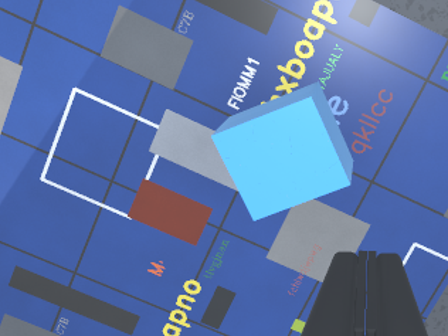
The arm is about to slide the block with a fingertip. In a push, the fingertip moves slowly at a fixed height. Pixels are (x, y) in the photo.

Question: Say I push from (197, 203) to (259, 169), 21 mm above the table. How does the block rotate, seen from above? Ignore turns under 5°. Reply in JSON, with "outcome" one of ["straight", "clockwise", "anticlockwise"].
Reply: {"outcome": "straight"}

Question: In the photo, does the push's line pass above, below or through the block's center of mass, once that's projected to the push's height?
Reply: Through it

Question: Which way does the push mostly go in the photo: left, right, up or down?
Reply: right
